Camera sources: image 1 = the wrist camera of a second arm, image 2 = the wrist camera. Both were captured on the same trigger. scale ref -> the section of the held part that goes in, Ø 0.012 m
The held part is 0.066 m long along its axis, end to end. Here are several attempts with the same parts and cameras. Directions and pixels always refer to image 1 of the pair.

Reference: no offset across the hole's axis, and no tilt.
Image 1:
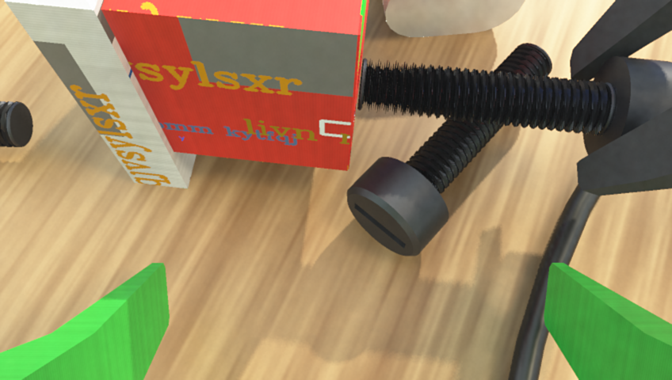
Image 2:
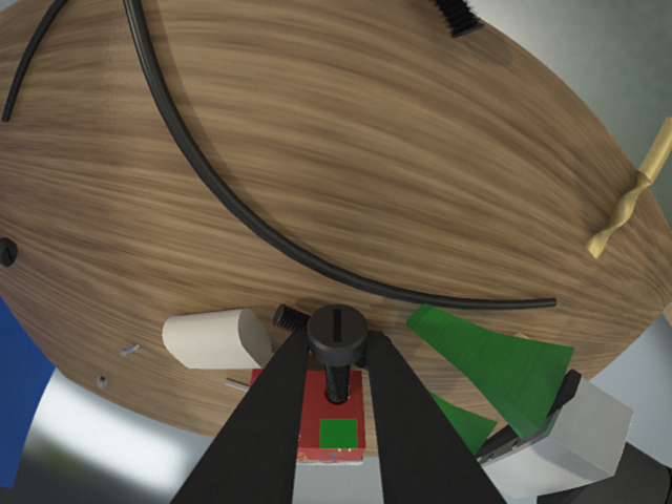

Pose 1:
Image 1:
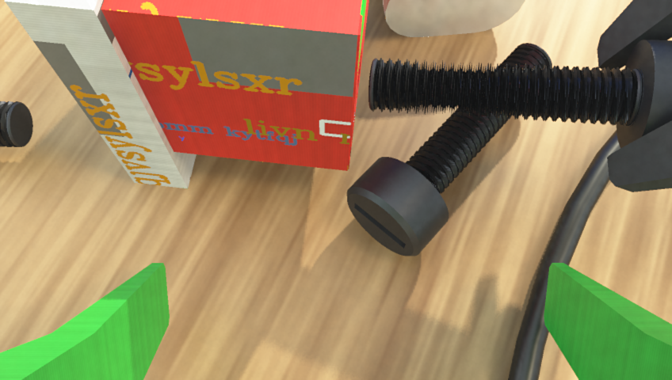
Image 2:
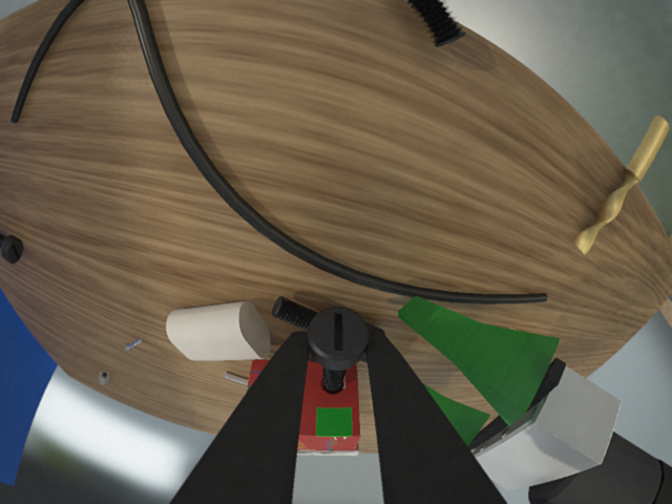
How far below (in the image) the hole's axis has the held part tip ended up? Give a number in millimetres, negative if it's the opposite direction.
-0.2
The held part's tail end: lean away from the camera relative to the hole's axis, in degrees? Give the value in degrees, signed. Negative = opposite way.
-8.6
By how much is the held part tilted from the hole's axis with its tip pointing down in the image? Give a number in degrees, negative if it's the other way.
3.0
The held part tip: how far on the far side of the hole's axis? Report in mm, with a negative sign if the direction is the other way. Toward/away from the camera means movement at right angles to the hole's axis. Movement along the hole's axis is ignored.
0.1
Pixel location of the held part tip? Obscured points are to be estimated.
(372, 84)
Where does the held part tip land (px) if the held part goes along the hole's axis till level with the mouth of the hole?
(358, 83)

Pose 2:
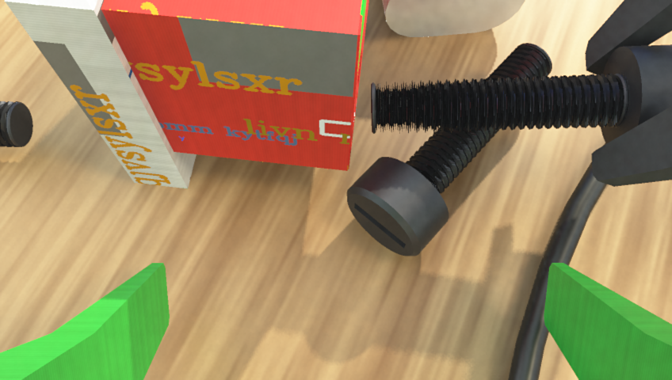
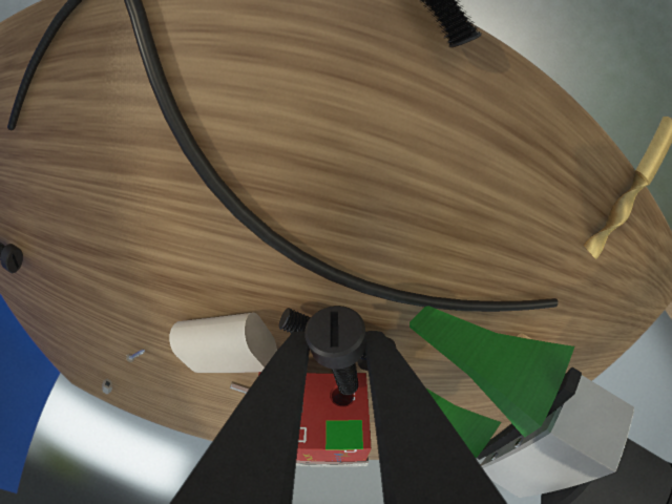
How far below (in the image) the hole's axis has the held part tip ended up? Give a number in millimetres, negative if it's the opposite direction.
5.1
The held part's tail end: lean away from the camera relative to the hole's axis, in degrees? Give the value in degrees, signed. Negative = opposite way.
-1.7
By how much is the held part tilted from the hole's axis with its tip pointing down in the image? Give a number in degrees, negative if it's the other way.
7.8
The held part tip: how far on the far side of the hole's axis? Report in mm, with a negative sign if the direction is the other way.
1.7
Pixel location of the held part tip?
(371, 108)
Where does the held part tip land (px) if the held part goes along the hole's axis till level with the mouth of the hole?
(355, 106)

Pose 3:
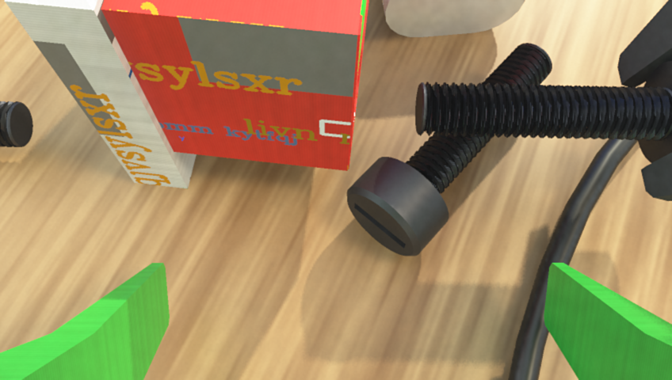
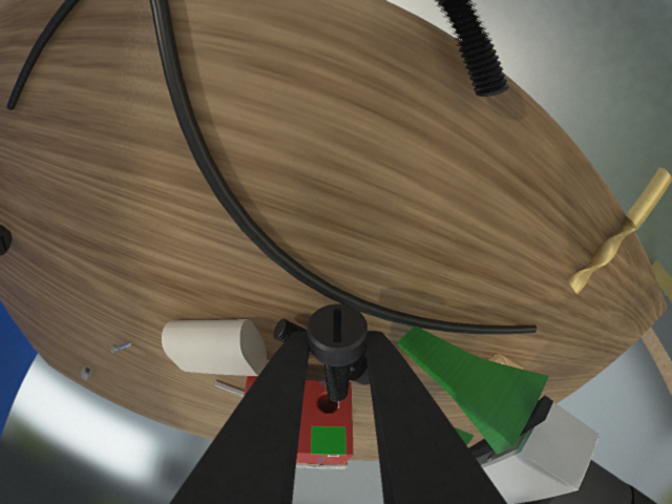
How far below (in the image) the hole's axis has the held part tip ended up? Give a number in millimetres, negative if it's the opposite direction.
4.0
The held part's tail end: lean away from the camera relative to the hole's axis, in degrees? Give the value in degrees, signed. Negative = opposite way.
2.9
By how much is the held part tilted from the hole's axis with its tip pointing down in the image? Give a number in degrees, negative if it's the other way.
4.6
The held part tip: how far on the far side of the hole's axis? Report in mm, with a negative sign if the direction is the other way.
-1.6
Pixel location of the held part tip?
(418, 108)
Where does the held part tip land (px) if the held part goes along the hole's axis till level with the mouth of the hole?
(355, 102)

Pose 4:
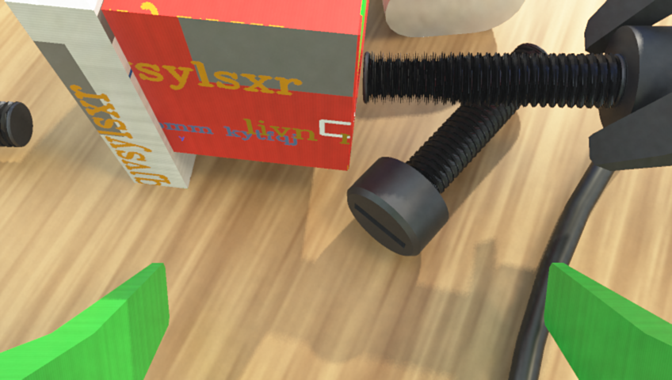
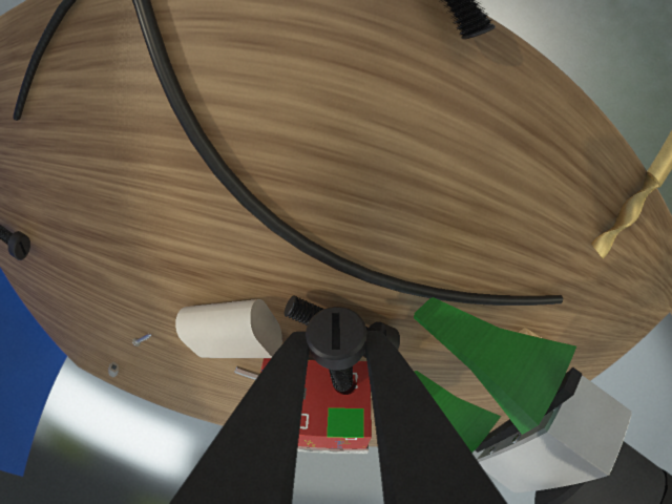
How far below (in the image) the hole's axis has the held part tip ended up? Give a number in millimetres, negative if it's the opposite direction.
-1.5
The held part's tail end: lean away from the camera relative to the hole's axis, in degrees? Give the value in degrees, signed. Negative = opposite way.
-3.5
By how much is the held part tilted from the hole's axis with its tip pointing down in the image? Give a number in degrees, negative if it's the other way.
4.9
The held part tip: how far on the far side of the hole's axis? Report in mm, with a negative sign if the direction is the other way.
1.1
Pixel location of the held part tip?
(364, 77)
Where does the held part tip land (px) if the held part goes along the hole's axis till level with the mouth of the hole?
(358, 77)

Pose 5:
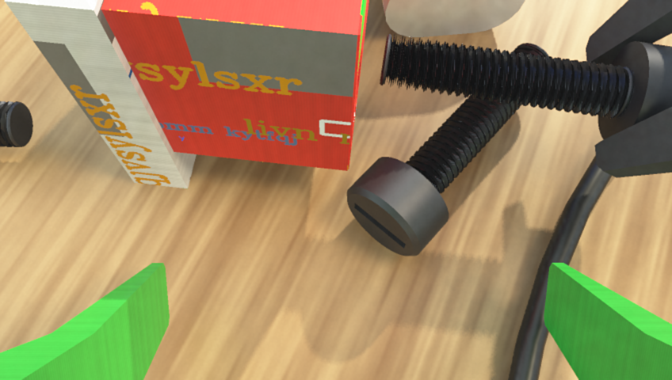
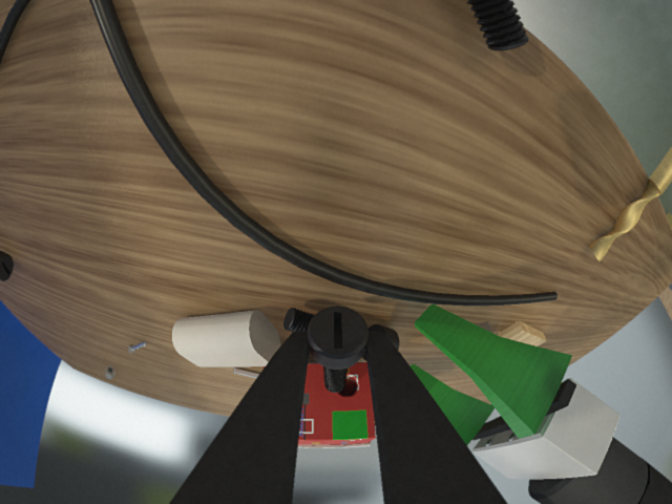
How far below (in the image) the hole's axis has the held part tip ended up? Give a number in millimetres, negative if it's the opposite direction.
-5.9
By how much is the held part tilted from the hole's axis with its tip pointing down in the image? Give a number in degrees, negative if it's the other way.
-2.2
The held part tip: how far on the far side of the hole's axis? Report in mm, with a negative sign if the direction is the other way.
4.3
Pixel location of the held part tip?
(383, 59)
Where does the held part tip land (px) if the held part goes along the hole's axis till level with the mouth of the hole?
(361, 57)
